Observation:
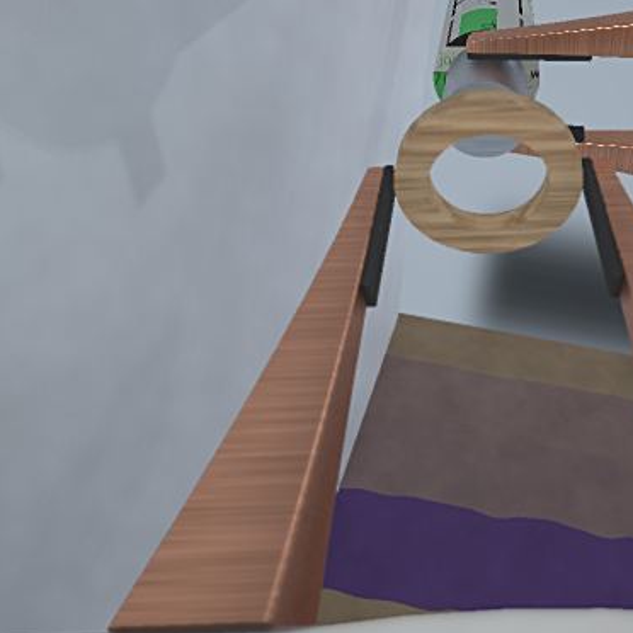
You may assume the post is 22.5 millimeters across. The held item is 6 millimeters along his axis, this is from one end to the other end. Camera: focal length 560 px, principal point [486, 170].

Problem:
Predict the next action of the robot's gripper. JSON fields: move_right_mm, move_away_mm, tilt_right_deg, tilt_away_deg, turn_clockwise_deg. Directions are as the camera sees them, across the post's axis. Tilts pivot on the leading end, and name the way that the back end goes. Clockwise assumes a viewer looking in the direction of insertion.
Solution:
{"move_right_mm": -1.4, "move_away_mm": 5.1, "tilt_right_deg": -3, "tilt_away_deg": 0, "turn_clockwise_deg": 0}
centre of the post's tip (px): [484, 121]
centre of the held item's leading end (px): [488, 169]
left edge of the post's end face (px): [439, 119]
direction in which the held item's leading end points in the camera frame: [-0.02, -0.60, 0.80]
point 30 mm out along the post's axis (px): [480, 198]
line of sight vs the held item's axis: 37°
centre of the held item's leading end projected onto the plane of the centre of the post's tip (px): [490, 103]
